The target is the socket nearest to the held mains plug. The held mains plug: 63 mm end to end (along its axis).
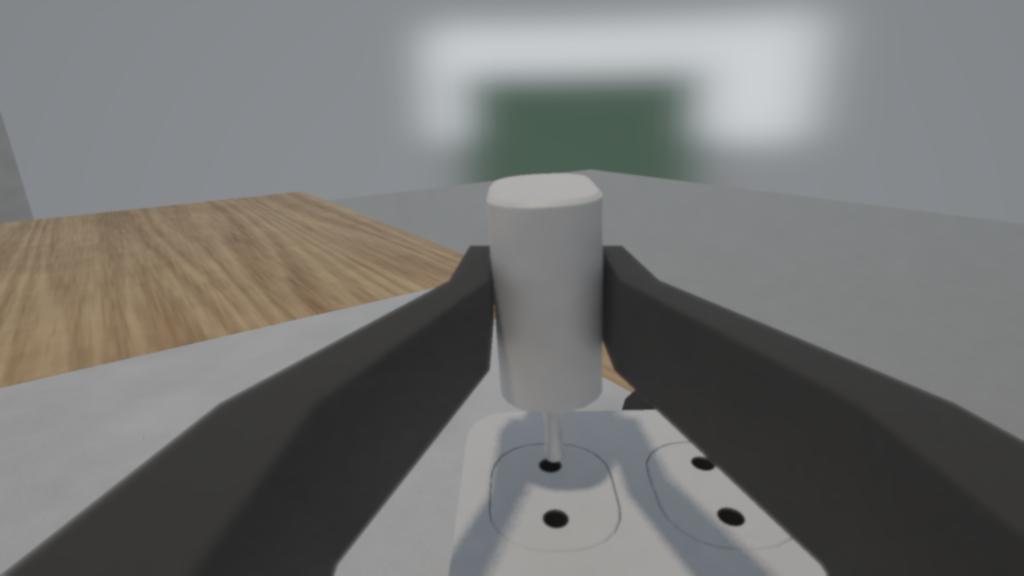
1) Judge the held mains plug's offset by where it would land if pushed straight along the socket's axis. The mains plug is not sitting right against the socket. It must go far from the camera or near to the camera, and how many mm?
Near to the camera, by 9.2 mm.
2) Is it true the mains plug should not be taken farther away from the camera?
Yes
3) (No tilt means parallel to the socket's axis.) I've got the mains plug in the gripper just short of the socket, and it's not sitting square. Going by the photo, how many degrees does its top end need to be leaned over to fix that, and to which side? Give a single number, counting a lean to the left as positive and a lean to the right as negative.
-2°
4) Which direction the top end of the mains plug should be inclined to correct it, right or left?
It should be inclined to the right.
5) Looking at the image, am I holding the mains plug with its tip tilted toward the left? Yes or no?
No
